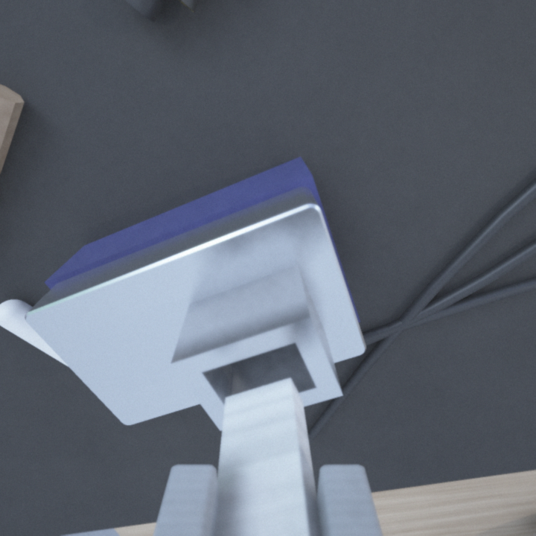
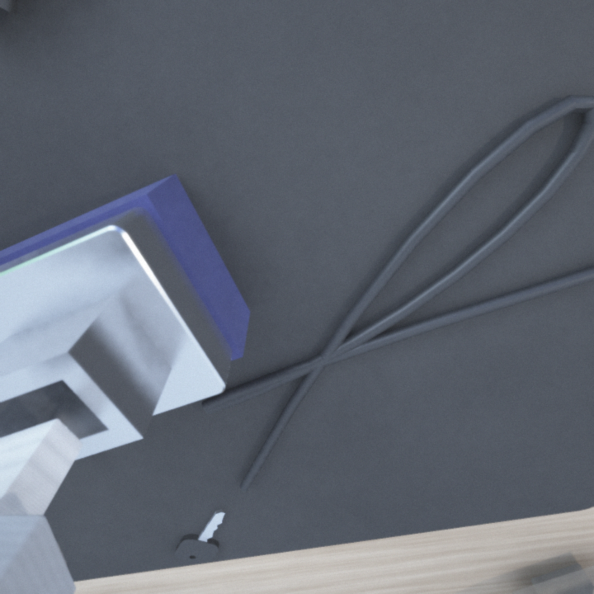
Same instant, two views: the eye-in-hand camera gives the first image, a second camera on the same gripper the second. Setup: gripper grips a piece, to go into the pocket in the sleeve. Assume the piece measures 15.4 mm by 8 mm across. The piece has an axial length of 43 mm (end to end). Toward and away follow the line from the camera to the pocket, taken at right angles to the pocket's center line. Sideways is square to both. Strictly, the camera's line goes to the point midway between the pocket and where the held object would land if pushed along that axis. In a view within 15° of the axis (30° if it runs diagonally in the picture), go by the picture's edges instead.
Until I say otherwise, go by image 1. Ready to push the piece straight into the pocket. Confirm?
Yes. It's lined up and straight, so slide it straight in.

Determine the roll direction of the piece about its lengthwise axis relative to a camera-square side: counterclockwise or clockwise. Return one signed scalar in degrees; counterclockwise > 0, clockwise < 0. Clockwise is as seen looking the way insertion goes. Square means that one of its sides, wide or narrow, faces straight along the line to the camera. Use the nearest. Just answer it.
21.0
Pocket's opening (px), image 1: (260, 380)
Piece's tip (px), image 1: (264, 396)
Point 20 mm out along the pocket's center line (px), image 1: (261, 467)
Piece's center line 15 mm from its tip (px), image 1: (266, 462)
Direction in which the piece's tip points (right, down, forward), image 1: [-0.03, -0.48, 0.88]
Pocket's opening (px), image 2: (41, 421)
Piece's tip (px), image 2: (41, 439)
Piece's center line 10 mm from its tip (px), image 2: (9, 484)
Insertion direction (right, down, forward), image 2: [-0.03, -0.48, 0.88]
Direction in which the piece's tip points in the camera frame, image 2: [-0.03, -0.48, 0.88]
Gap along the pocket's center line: 2.8 mm
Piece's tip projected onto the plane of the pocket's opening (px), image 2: (49, 428)
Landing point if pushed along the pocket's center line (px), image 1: (264, 386)

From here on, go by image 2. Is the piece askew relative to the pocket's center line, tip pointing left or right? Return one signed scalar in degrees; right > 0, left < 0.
-0.1
